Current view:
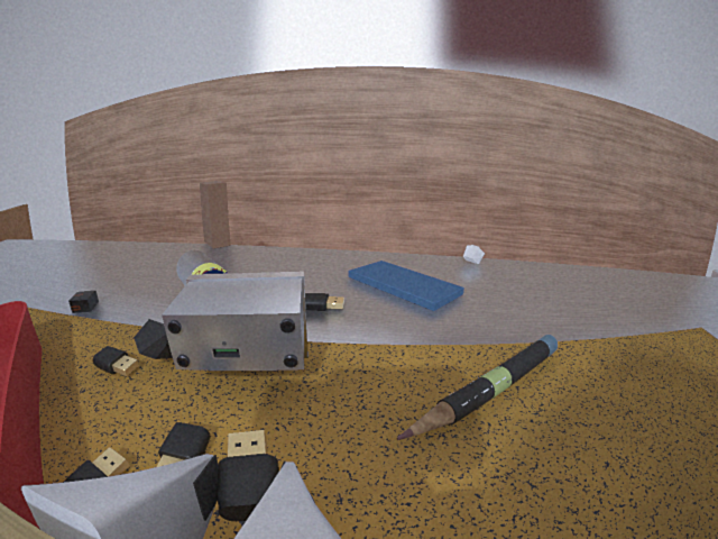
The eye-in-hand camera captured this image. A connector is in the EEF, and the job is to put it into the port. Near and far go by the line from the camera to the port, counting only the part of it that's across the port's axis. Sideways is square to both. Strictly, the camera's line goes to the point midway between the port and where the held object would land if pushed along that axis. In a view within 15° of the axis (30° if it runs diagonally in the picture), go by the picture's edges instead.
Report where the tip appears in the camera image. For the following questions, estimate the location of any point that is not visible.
(247, 435)

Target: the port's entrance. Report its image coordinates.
(226, 353)

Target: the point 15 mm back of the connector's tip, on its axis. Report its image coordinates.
(248, 471)

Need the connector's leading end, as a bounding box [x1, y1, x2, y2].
[228, 429, 266, 442]

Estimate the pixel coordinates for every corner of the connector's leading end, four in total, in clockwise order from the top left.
(228, 433), (264, 429), (266, 438), (231, 442)

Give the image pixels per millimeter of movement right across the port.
2.2

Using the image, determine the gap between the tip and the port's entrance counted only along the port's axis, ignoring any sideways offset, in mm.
47.7

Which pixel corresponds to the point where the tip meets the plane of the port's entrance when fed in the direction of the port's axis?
(261, 355)

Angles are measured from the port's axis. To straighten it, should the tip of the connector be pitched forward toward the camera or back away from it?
The tip should be pitched forward toward the camera.

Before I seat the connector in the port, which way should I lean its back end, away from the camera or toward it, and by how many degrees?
Away from the camera, by 3 degrees.

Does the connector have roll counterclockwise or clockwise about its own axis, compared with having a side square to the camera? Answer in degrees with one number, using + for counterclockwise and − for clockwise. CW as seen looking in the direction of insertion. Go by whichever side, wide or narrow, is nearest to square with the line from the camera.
12

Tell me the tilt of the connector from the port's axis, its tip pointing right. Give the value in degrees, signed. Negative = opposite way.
-7

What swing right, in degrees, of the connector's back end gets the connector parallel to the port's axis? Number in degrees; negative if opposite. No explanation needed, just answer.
-7
